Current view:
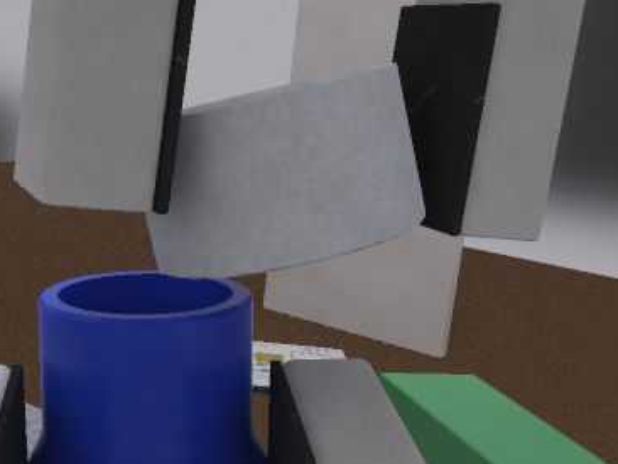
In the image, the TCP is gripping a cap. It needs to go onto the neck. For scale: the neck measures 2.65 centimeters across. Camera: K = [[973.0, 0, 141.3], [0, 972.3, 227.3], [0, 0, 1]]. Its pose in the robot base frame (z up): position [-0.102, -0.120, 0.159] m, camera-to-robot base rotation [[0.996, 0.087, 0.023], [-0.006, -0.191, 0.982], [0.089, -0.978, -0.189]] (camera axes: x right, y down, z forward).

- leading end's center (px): (289, 240)
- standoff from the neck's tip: 7 mm
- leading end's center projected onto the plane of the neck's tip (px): (288, 301)
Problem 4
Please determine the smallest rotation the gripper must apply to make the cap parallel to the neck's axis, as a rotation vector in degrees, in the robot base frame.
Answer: [2, 12, 0]
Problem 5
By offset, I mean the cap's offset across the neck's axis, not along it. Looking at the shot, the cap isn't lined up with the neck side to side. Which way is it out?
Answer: Right
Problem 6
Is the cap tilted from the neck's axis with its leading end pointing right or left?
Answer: right
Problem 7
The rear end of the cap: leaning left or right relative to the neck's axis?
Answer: left
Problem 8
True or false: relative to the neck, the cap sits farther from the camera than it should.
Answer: False
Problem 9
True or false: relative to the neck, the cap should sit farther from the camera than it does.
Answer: True
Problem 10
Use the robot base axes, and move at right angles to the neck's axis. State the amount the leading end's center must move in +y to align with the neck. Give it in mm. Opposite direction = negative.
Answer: +6
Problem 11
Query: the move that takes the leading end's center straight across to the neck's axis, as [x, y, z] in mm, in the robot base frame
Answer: [-16.7, 6.0, -1.9]
